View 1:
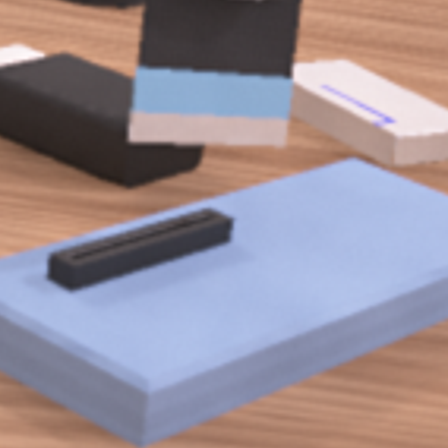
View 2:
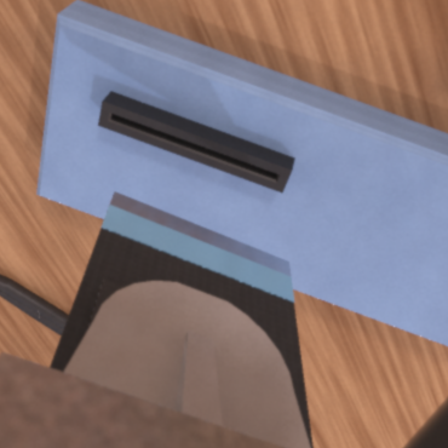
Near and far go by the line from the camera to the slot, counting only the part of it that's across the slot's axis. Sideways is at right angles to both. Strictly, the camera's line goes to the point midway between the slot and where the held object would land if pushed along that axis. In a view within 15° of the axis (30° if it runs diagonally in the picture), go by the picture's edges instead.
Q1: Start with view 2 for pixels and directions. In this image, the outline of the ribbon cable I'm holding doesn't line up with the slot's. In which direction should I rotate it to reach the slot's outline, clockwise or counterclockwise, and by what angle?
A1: Counterclockwise, 9°.
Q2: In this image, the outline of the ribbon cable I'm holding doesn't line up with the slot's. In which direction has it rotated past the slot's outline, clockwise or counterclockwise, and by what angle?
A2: Clockwise, 9°.
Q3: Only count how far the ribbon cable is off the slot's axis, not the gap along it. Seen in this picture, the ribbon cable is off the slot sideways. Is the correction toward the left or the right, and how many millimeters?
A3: Toward the left, 7.0 mm
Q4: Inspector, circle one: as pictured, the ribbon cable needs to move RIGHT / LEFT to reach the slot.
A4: Left
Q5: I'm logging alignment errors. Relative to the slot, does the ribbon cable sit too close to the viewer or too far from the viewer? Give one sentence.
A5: It sits too far from the viewer.
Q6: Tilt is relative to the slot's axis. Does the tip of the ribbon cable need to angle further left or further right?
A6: Further right
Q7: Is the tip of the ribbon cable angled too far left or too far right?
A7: Too far left
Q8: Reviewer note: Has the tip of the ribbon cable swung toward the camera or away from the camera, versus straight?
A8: The tip has swung 10° away from the camera.
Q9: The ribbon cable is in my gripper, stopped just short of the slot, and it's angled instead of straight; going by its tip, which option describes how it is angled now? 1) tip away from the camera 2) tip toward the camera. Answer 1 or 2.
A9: 1
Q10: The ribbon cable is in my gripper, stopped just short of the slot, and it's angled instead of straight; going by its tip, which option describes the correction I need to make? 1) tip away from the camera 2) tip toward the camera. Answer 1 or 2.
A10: 2
